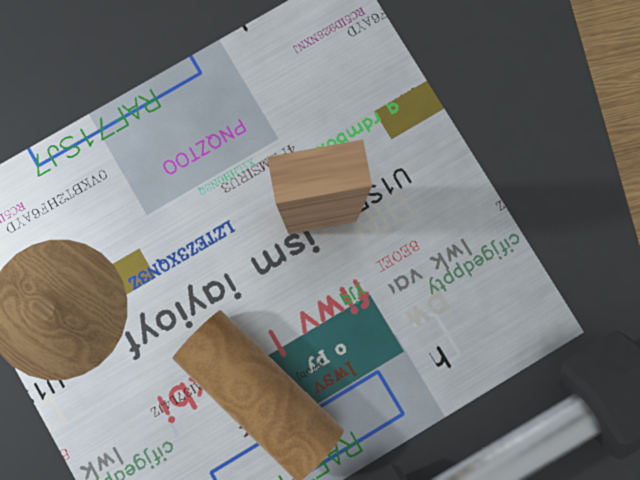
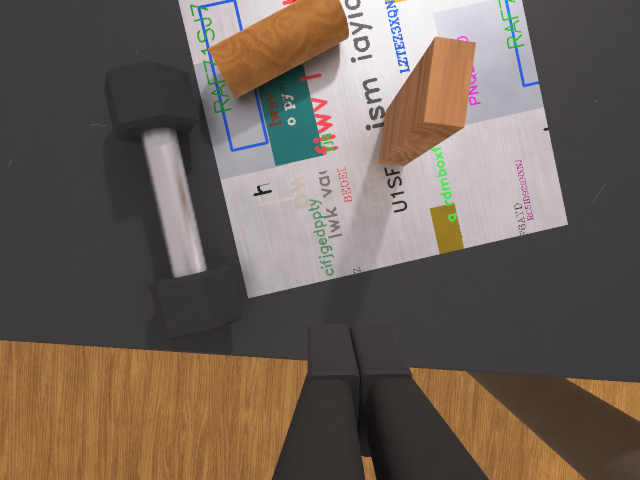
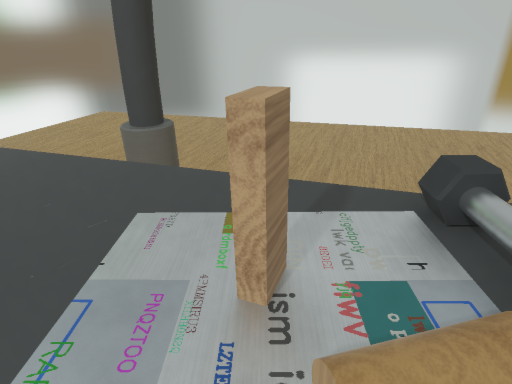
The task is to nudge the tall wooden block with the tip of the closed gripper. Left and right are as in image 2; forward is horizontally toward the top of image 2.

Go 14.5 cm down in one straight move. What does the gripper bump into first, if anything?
Nothing
